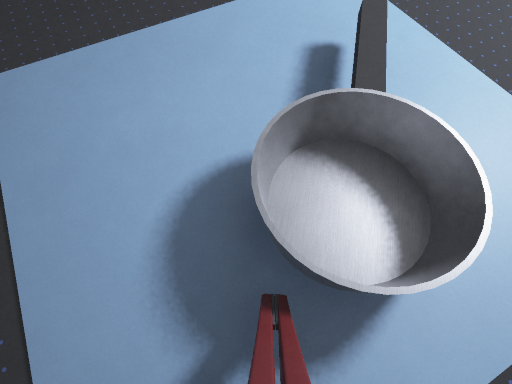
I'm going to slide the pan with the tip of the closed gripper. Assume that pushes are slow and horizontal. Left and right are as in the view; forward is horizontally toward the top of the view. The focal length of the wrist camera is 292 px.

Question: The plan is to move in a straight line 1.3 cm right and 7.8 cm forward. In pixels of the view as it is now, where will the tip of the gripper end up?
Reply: (289, 180)

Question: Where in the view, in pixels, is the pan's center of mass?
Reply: (354, 182)

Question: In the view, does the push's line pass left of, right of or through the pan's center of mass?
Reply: Left of it

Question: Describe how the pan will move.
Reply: It slides, and turns clockwise by about 25° (seen from above).
